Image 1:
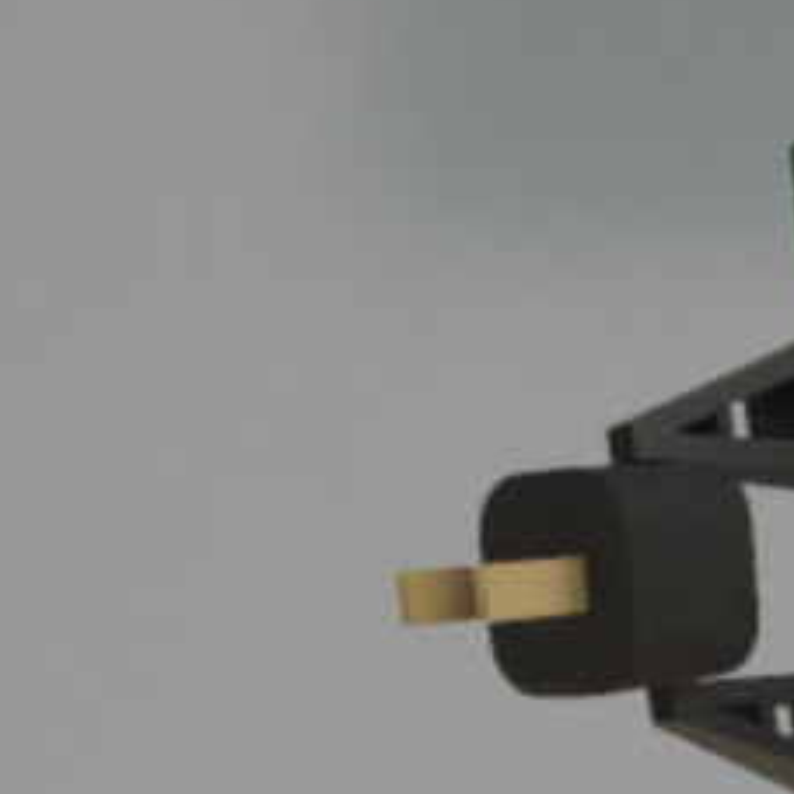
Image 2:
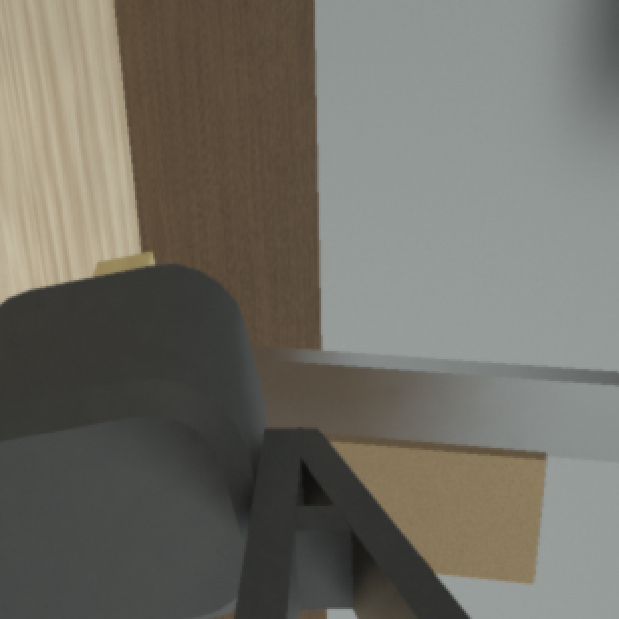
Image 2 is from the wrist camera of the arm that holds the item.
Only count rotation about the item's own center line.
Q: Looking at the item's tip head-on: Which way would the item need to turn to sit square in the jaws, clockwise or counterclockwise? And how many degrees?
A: counterclockwise, 8 degrees
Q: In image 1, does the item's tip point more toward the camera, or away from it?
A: toward
